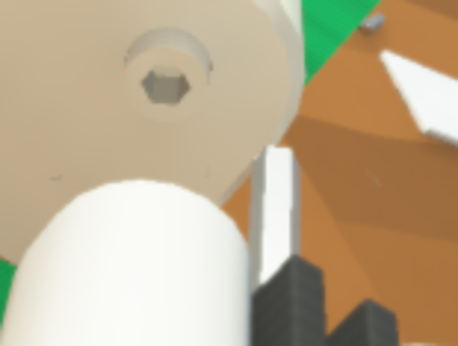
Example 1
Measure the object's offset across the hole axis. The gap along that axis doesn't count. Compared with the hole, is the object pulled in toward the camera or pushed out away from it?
Pushed out

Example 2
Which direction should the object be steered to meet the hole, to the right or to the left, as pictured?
It should be steered to the left.

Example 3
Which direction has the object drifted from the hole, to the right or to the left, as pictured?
It has drifted to the right.

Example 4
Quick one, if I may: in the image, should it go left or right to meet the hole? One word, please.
left
